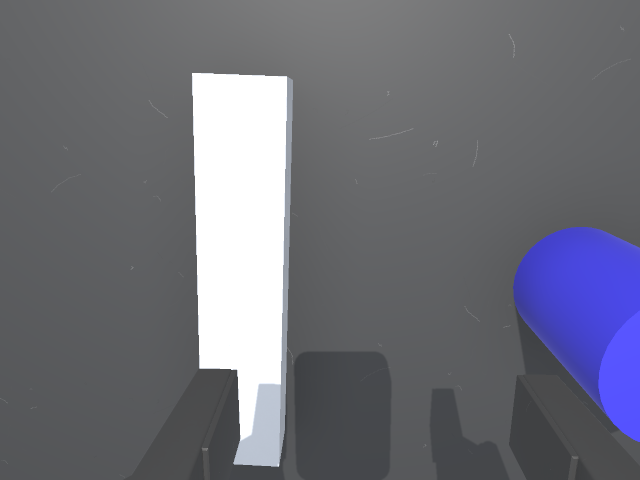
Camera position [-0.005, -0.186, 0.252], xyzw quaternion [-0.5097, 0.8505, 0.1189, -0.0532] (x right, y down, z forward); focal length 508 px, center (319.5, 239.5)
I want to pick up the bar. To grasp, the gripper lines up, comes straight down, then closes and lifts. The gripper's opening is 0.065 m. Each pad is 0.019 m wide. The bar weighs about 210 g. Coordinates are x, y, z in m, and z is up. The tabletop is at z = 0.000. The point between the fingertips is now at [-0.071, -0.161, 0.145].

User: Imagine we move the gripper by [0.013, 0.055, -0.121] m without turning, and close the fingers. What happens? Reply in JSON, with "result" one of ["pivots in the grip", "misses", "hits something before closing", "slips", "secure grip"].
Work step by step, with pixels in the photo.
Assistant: Open fingertips: [174, 286] and [309, 288]
Their height above the table: 0.024 m
Way in: clear.
The fingers overlap it by 0.007 m from their tips.
Width at the pads: 0.039 m
Once gripped, the pads press on it head-on.
Weight: about 210 g
Center of mass: [245, 279], 0.001 m horizontally from the middle of where it's gripped
The pads can hold that.
Answer: {"result": "secure grip"}

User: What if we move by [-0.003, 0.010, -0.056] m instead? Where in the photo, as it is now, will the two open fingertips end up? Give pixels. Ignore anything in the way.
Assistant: [248, 331] and [435, 334]

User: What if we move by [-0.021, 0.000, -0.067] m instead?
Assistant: [300, 347] and [474, 350]
